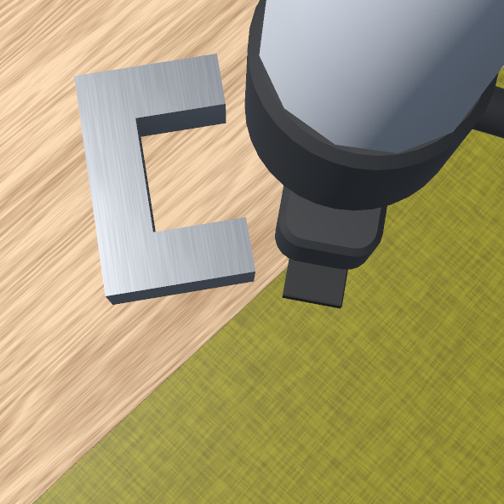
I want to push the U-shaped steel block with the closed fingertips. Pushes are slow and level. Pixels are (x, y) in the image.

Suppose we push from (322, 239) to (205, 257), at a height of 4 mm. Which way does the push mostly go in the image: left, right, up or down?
left

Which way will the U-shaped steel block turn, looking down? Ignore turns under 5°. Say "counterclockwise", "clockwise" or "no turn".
clockwise
